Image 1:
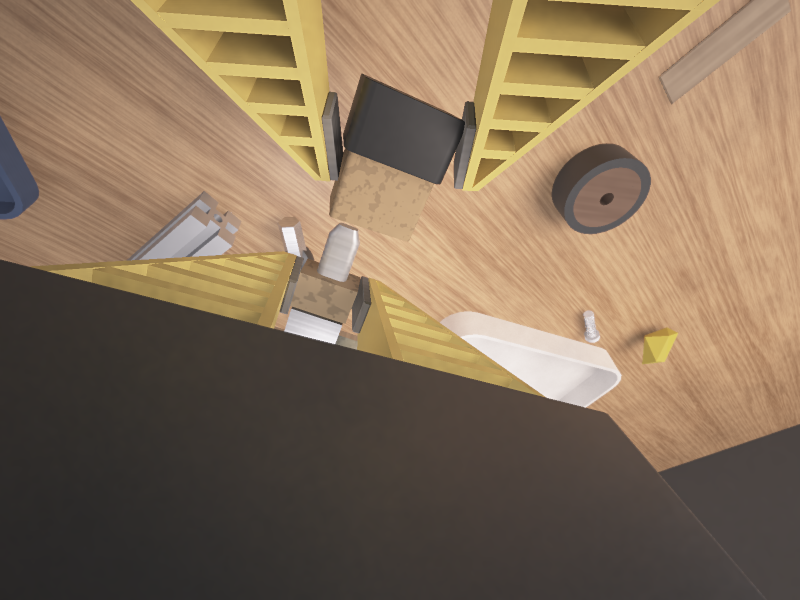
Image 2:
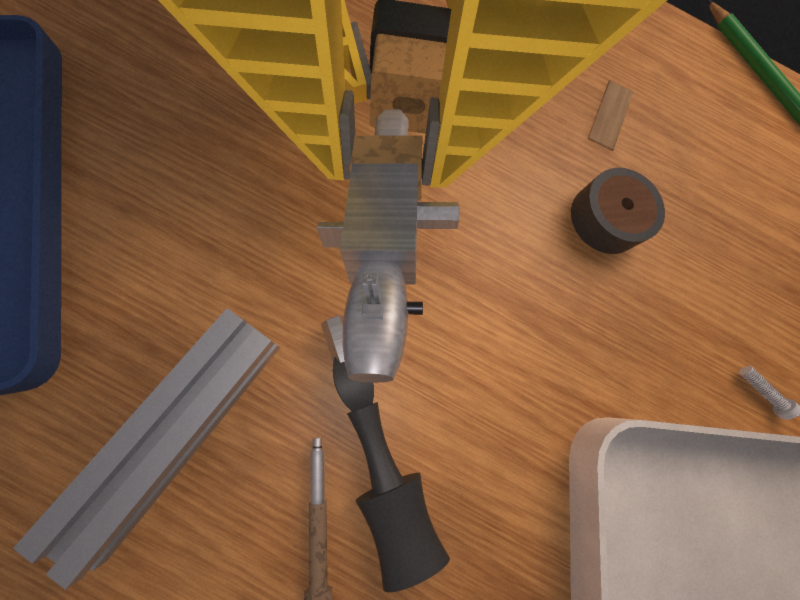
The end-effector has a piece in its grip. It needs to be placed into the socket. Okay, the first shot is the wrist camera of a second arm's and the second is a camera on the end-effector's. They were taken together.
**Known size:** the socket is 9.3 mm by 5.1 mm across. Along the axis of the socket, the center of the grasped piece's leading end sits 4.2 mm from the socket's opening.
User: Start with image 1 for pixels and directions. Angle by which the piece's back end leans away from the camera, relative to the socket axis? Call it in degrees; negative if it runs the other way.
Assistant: -2

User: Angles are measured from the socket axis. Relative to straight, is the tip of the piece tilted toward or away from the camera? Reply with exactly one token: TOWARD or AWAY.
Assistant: AWAY
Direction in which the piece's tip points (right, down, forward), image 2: [0.05, -0.88, 0.47]
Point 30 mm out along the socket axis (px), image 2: [404, 187]
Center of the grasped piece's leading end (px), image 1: [348, 226]
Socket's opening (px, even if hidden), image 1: [368, 217]
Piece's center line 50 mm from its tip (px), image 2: [380, 264]
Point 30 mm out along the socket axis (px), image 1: [336, 305]
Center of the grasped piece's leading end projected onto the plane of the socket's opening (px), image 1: [353, 212]
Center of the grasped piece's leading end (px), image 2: [392, 114]

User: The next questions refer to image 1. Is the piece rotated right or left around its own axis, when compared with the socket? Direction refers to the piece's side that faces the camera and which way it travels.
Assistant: Left

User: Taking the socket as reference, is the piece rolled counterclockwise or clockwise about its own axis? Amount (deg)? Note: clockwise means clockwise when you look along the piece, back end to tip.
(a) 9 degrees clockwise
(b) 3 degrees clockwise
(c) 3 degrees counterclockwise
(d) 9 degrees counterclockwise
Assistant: d

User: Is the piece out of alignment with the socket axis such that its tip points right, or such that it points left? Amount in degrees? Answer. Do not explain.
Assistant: 0 degrees

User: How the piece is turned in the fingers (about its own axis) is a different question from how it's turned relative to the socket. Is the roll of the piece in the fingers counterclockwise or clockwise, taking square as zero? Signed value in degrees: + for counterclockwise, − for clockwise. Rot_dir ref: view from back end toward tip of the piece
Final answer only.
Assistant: 6
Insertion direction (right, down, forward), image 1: [0.37, -0.81, -0.46]

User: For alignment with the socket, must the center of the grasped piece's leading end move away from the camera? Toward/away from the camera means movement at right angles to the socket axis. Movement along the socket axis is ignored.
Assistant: Yes
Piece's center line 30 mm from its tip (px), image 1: [317, 315]
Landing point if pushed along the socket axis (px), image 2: [393, 103]
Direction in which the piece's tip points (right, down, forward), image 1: [0.37, -0.83, -0.42]
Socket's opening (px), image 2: [408, 105]

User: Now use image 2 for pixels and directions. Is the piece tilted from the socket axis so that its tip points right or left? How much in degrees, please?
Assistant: 0 degrees

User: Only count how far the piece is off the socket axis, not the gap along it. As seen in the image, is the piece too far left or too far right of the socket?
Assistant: Too far left

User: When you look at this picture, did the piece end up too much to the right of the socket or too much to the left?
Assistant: left
